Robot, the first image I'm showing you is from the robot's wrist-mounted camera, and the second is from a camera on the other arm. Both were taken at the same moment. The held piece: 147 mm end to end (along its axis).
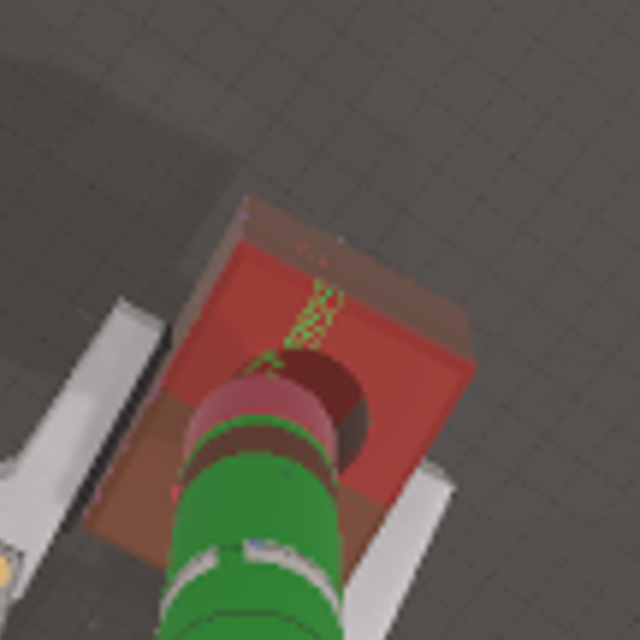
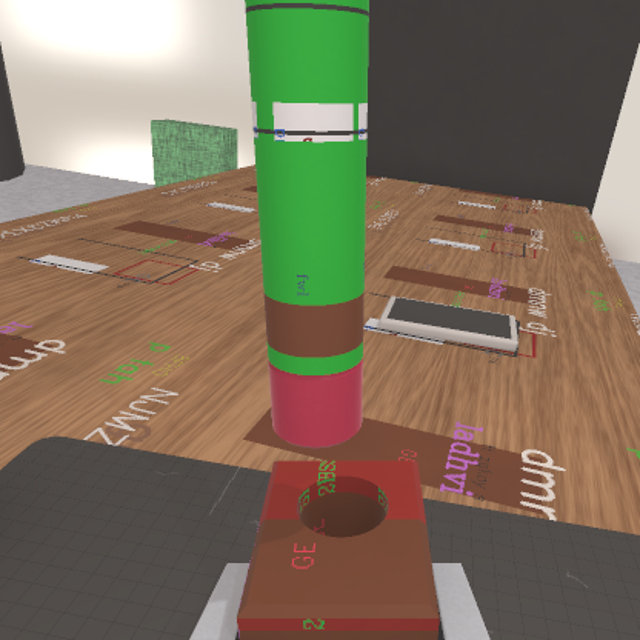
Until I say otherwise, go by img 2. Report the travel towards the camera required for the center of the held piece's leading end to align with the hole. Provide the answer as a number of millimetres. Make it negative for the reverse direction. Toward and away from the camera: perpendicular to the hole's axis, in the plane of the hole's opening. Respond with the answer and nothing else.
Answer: 1.6

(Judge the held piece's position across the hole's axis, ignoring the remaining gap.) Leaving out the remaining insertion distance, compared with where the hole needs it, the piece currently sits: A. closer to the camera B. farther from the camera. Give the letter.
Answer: B

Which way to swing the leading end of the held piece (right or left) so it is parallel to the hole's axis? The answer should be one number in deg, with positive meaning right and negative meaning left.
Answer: 1

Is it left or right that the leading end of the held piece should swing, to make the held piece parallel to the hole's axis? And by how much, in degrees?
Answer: 1 degree right

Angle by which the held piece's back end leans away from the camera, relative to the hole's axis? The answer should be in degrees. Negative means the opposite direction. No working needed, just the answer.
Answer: 0
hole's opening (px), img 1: (293, 420)
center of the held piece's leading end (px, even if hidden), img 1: (260, 442)
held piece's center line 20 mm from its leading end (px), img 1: (257, 507)
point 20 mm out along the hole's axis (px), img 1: (289, 478)
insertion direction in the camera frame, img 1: [0.03, -0.28, 0.96]
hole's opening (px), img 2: (342, 504)
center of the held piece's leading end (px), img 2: (317, 426)
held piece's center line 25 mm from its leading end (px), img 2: (314, 297)
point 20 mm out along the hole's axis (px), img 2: (340, 417)
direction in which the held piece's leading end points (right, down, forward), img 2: [-0.02, 0.90, 0.44]
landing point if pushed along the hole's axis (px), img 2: (320, 500)
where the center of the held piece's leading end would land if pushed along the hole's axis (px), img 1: (266, 393)

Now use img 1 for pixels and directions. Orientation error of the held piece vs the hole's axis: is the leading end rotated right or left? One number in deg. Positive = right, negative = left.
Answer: -1

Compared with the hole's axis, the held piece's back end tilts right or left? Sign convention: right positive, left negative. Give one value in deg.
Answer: 1
